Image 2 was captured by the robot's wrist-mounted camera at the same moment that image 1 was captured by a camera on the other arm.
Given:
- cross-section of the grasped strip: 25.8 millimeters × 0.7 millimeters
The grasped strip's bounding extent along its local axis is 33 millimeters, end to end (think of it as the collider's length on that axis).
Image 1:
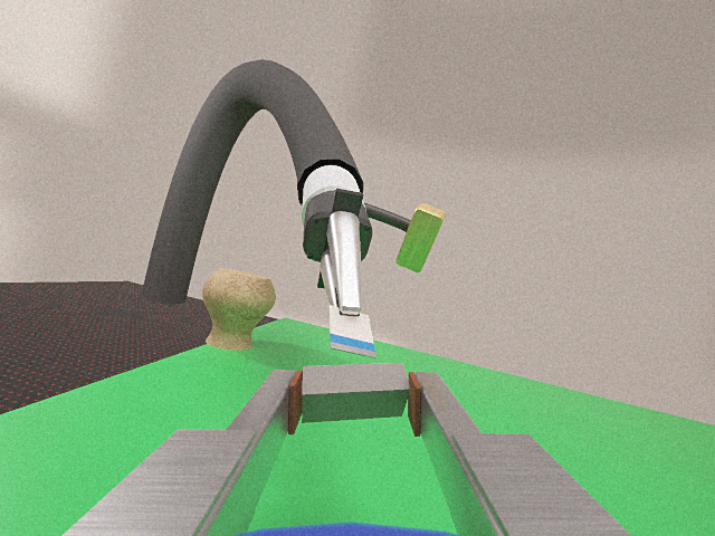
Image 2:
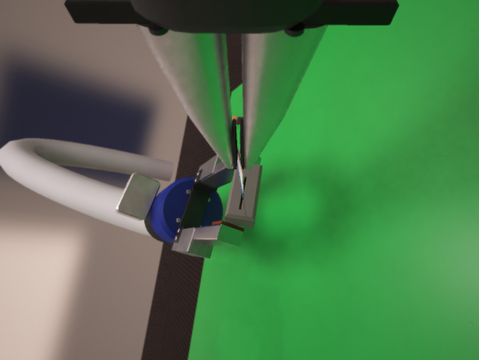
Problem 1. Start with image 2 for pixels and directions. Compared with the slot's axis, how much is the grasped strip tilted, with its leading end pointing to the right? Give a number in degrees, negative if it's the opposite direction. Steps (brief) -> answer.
Leading end at (240, 182)
30 mm back along its center line: (239, 159)
If it were straight, that would be at (239, 158)
The difference has a component of 0.1 px to the left
At about 1.69 px/mm, that's 0.1 / 1.69 = 0.1 mm
Its rear end leans asin(0.1 / 30) = 0° that way
=> 0

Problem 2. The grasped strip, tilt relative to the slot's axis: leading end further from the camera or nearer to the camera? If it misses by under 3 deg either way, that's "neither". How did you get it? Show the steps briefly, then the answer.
If it were straight, the grasped strip would be seen about 29° from end-on
It's seen about 28° from end-on
Its rear end leans 29 - 28 = 1° nearer to the camera, so its leading end points further from the camera
=> neither

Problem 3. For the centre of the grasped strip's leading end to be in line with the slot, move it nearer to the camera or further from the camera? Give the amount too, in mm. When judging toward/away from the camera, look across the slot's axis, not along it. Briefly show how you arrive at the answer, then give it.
Image 2: leading end at (240, 182), slot at (243, 192)
Image 1: leading end at (353, 353), slot at (359, 374)
Let g be the gap along the axis, d the offset away from image 2's camera, and s the offset to the right in image 2
s ≈ -1.4 mm
In image 2 it looks 6.9 mm out along the axis: 0.45 g + 0.89 d + 0.01 s = 6.9
In image 1 it looks 10.8 mm out along the axis: 0.81 g + 0.23 d - 0.55 s = 10.8
Solving: g = 11.9 mm, d = 1.8 mm
=> Nearer, 1.8 mm

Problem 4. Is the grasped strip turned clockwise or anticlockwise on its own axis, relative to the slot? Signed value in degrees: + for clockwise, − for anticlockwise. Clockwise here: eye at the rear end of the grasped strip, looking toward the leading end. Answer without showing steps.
-18

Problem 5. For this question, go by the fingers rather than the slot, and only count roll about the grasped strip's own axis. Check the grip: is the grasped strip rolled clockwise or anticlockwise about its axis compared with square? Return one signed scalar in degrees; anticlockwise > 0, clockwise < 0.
11
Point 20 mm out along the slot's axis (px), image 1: (354, 343)
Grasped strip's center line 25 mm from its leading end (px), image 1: (350, 319)
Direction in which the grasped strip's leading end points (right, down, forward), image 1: [0.10, 0.55, -0.83]
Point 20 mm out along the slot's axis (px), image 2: (242, 178)
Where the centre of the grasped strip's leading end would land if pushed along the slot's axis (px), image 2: (241, 190)
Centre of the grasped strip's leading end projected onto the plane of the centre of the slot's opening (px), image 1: (356, 372)

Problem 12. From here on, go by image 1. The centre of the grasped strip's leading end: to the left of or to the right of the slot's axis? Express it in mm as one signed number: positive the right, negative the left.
-1.0
